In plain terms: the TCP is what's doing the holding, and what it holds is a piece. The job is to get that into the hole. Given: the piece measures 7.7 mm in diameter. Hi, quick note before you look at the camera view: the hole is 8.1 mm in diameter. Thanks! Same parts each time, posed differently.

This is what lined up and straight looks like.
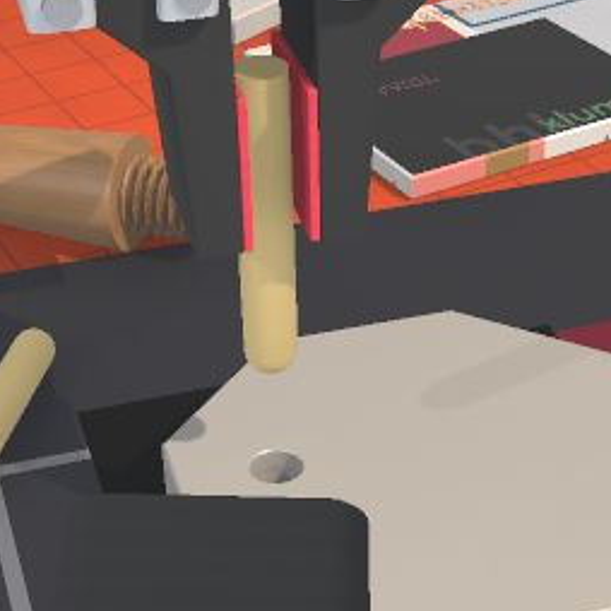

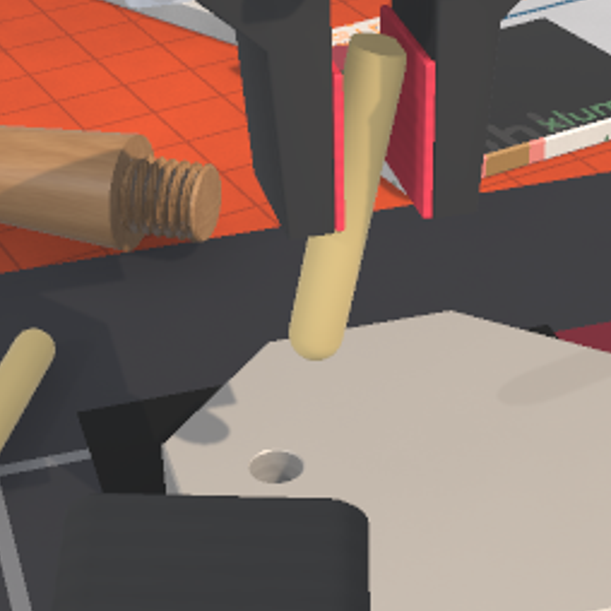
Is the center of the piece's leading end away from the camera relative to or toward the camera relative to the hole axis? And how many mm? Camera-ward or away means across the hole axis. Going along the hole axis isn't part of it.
toward, 3.2 mm
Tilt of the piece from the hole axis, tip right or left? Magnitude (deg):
left, 12°
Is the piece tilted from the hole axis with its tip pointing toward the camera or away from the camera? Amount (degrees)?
toward, 3°
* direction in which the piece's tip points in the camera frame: [-0.19, 0.81, 0.56]
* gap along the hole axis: 21.6 mm
